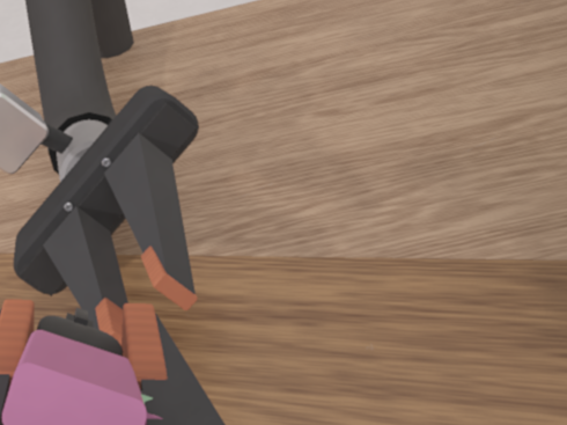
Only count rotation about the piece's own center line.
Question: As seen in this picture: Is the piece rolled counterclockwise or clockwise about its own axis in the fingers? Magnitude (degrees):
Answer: Clockwise, 15 degrees
